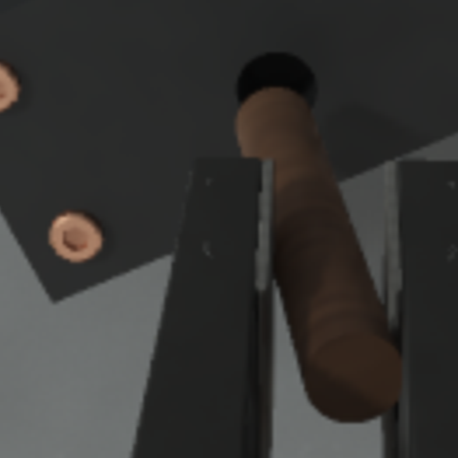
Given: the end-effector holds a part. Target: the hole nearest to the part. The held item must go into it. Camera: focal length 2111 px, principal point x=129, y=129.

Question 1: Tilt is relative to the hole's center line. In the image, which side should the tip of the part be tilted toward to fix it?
Right
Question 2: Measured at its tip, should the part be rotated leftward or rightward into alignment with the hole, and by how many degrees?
Rightward, 8.1°
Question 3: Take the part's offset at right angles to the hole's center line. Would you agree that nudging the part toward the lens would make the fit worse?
No
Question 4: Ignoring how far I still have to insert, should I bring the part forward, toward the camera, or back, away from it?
I should bring it forward.
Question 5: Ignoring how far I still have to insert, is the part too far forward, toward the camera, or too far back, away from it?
It's too far back.
